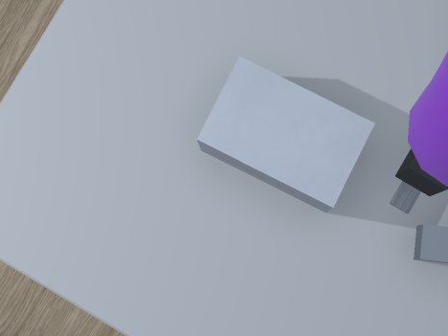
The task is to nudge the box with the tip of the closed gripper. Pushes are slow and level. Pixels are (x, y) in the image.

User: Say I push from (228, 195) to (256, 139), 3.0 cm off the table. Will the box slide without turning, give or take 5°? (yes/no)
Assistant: no
